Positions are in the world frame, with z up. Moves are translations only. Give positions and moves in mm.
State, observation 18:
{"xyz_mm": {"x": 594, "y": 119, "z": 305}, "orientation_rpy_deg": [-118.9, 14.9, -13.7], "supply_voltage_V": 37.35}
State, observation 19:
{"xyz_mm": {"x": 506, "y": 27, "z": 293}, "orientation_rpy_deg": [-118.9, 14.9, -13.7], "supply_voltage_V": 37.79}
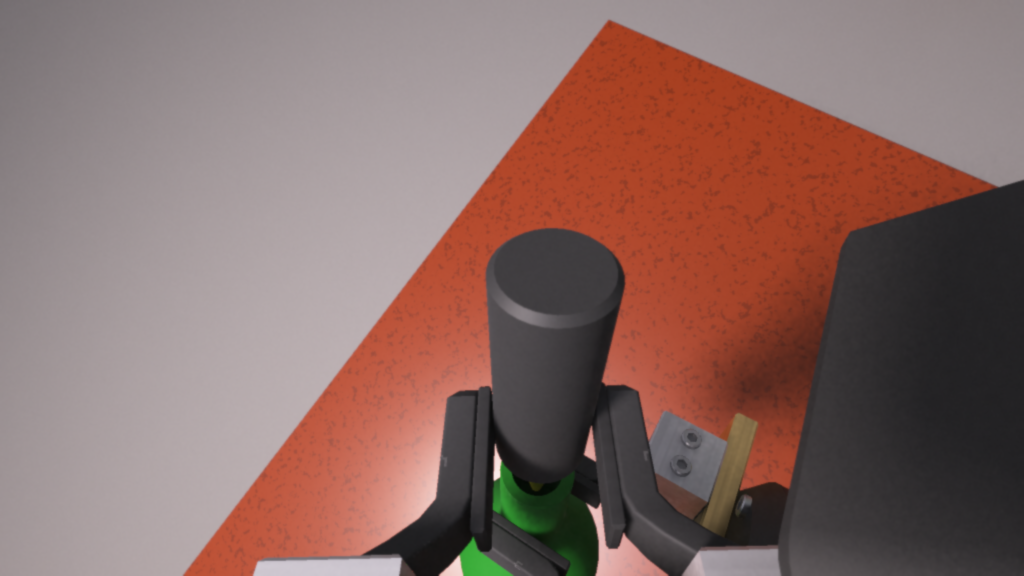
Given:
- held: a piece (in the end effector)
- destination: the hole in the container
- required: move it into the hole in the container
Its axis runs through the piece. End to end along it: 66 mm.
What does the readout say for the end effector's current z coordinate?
293
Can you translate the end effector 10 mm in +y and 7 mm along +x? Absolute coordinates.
{"x": 513, "y": 37, "z": 293}
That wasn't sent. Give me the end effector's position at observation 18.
{"x": 594, "y": 119, "z": 305}
